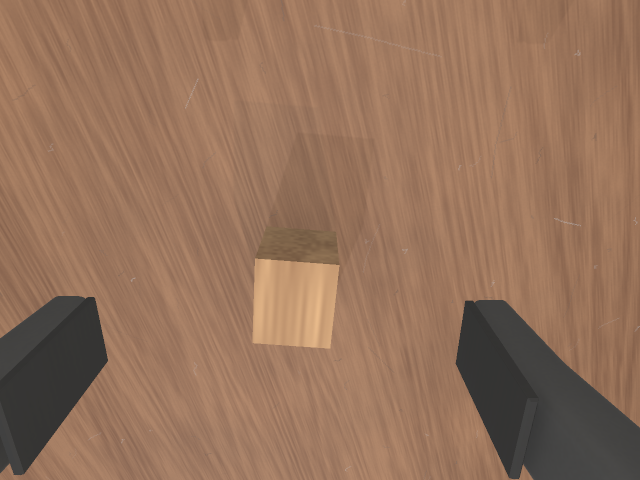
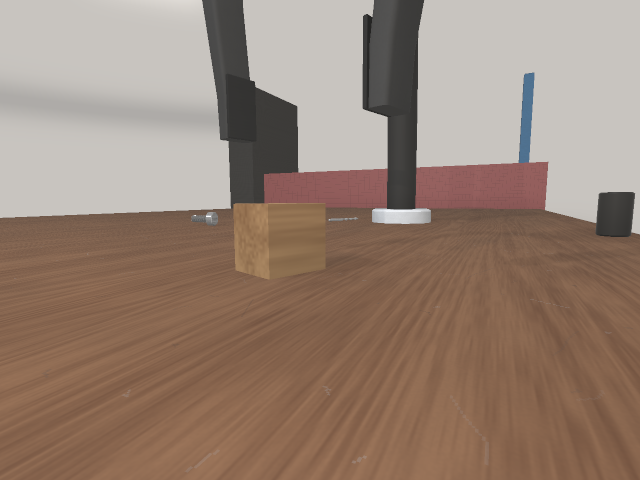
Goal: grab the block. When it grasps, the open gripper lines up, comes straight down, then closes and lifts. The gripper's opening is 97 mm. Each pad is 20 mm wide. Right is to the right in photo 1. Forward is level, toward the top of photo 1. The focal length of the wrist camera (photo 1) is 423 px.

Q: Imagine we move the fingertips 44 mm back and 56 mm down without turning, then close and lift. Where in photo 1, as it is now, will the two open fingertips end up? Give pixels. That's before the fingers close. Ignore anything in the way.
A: [182, 343] and [406, 345]

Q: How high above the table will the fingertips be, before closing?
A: 17 mm

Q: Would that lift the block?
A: No
